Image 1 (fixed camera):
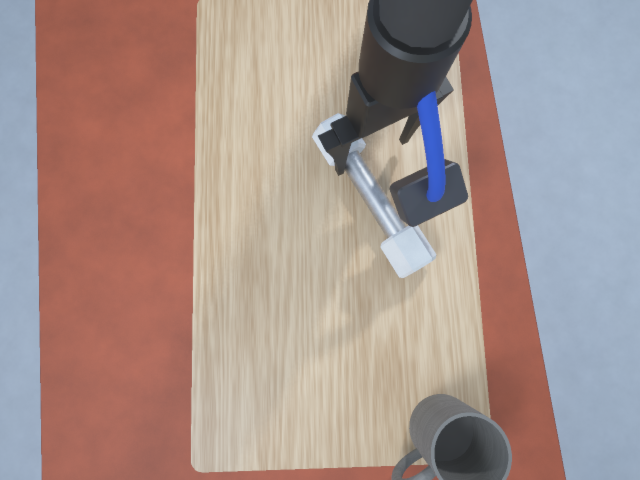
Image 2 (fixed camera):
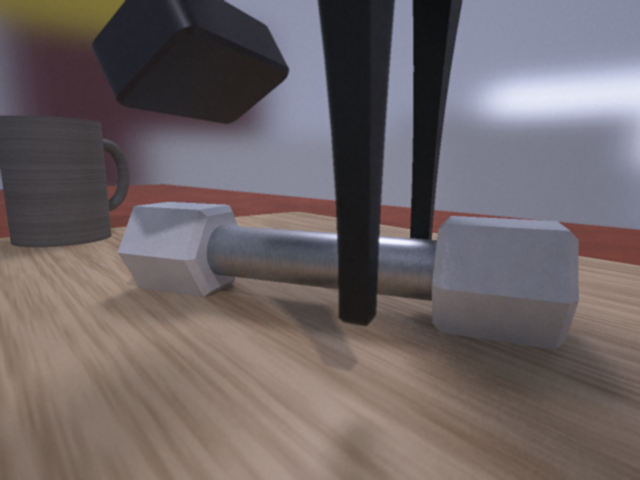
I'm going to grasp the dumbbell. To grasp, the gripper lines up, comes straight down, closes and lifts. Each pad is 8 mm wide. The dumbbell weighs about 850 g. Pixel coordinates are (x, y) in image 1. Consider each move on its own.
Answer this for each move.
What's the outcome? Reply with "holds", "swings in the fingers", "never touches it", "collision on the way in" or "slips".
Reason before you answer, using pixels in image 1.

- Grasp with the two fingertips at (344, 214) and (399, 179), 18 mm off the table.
Way in: clear.
The fingers overlap it by 14 mm from their tips.
Width at the pads: 23 mm
Once gripped, the pads press on it head-on.
Weight: about 850 g
Center of mass: (372, 194), 1 mm horizontally from the middle of where it's gripped
The pads can hold that.
Answer: holds

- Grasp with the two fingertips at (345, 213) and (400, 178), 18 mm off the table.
Way in: clear.
The fingers overlap it by 15 mm from their tips.
Width at the pads: 23 mm
Once gripped, the pads press on it head-on.
Weight: about 850 g
Center of mass: (372, 194), 1 mm horizontally from the middle of where it's gripped
The pads can hold that.
Answer: holds

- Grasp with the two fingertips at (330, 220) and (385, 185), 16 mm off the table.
Way in: clear.
The fingers overlap it by 16 mm from their tips.
Width at the pads: 24 mm
Once gripped, the pads press on it head-on.
Weight: about 850 g
Center of mass: (372, 194), 2 mm horizontally from the middle of where it's gripped
The pads can hold that.
Answer: holds

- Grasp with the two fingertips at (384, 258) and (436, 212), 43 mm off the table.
Way in: clear.
Between the pads: nothing. They close 3 mm short of it.
Answer: never touches it

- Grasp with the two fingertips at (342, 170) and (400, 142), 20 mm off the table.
Way in: clear.
The fingers overlap it by 12 mm from their tips.
Width at the pads: 24 mm
Once gripped, the pads press on it about 10° from head-on.
Weight: about 850 g
Center of mass: (372, 194), 39 mm horizontally from the middle of where it's gripped
That's more twist than the pads can resist.
Answer: swings in the fingers

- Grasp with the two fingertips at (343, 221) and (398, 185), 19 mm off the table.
Way in: clear.
The fingers overlap it by 13 mm from their tips.
Width at the pads: 24 mm
Once gripped, the pads press on it head-on.
Weight: about 850 g
Center of mass: (372, 194), 7 mm horizontally from the middle of where it's gripped
The pads can hold that.
Answer: holds
